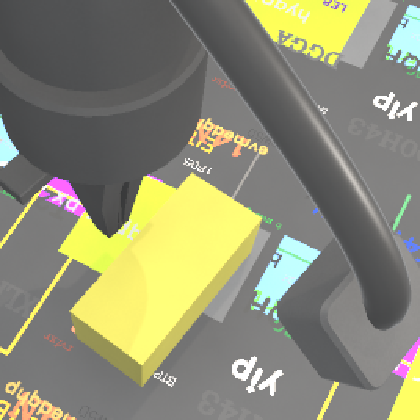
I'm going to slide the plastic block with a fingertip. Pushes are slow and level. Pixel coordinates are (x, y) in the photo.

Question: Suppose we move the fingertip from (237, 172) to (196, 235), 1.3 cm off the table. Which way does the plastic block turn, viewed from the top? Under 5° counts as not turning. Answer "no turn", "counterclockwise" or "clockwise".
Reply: no turn
